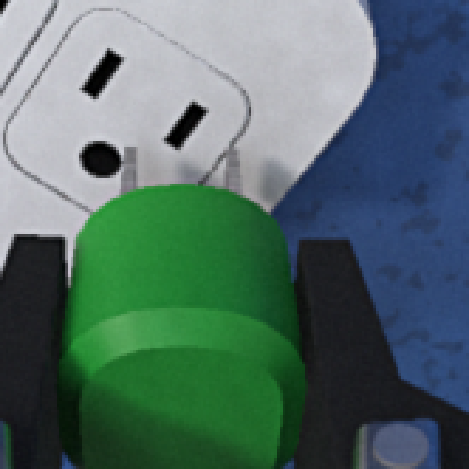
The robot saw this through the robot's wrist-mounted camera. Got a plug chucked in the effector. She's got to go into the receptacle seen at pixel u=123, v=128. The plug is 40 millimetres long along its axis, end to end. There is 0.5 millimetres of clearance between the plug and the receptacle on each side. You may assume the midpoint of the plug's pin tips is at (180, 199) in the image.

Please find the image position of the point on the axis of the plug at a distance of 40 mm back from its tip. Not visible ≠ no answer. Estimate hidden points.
(180, 434)
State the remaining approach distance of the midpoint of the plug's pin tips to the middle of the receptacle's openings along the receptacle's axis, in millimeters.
4.5 mm
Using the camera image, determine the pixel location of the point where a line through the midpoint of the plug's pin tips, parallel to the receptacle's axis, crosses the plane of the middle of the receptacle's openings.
(183, 181)
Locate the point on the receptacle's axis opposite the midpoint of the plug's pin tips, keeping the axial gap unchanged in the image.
(118, 145)
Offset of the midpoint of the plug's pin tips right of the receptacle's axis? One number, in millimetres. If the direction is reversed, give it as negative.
9.4
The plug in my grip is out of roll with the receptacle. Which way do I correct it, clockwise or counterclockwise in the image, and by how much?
Clockwise, by 31°.
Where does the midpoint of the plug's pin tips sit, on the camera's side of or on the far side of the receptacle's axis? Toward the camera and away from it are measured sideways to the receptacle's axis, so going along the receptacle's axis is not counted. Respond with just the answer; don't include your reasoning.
far side
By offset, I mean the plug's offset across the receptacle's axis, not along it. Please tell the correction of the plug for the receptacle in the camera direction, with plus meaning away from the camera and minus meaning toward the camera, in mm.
-5.5 mm
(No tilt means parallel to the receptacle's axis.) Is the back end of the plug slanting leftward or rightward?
It slants rightward.
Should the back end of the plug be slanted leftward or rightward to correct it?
It should be slanted leftward.
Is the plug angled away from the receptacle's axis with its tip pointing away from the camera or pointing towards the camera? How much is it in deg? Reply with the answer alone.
towards, 3°
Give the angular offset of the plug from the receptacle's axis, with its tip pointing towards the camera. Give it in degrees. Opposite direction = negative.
3
